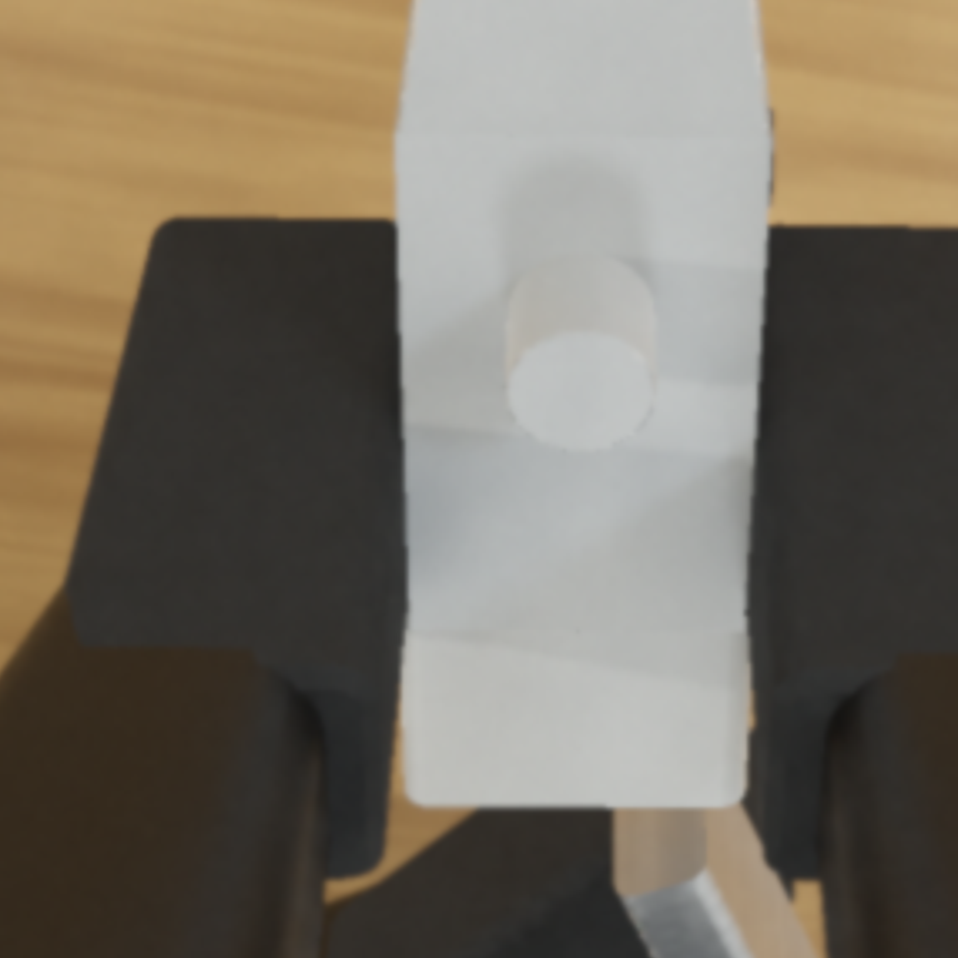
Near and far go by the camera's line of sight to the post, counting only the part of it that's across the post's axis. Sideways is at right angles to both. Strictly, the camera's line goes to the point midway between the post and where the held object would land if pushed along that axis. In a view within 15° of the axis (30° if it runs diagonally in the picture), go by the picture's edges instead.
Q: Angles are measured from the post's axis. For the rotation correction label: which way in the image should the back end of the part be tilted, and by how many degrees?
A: Left, 21°

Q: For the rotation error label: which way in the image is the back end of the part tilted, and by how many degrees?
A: Right, 21°

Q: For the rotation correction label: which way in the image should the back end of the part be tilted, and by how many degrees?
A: Left, 21°
